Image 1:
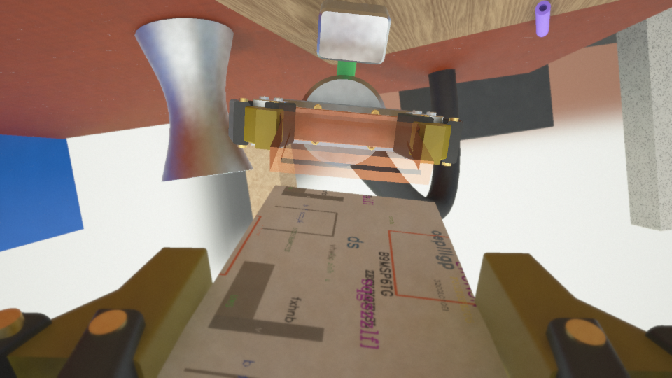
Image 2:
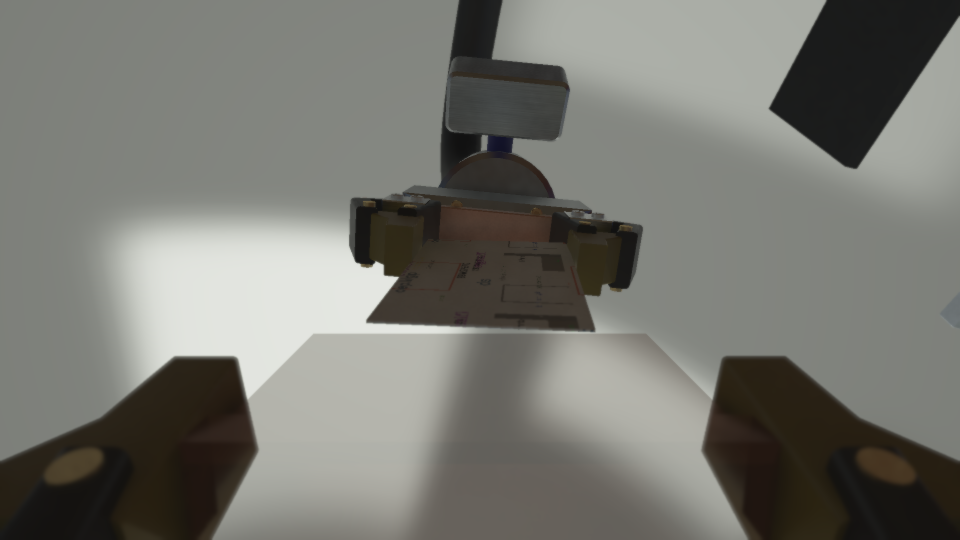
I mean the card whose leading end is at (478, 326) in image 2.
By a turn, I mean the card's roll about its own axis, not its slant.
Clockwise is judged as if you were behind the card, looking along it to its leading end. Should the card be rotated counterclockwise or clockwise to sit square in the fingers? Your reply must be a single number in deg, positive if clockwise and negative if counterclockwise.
-5
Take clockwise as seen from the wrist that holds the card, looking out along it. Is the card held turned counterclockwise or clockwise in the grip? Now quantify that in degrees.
Clockwise, 5 degrees
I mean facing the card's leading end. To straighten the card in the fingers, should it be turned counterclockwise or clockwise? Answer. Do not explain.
Clockwise
